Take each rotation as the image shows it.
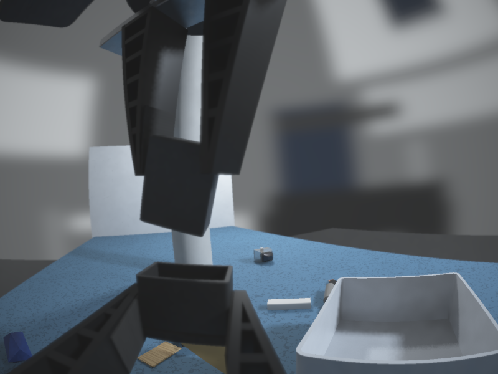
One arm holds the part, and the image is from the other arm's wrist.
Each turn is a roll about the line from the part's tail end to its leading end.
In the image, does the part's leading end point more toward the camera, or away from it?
Away

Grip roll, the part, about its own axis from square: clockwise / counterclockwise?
Counterclockwise

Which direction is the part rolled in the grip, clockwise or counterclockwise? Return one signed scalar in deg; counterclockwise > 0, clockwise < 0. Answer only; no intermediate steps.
25
